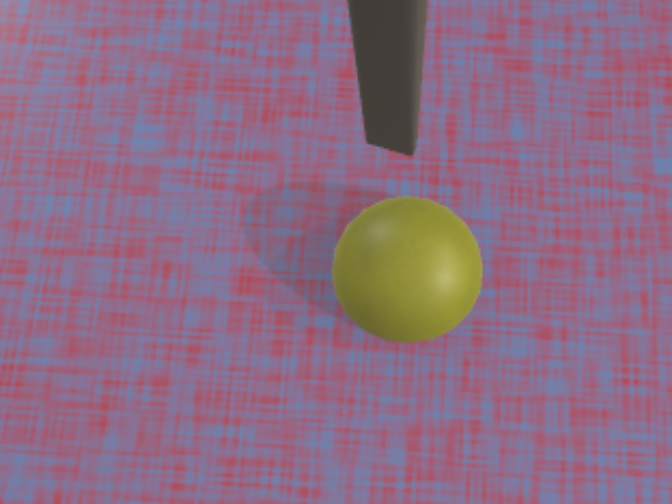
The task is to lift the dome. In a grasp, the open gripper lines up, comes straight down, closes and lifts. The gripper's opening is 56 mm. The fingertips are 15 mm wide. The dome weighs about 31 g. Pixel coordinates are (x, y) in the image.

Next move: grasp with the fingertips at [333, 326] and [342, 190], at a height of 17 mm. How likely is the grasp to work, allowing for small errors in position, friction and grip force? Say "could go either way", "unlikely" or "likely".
unlikely
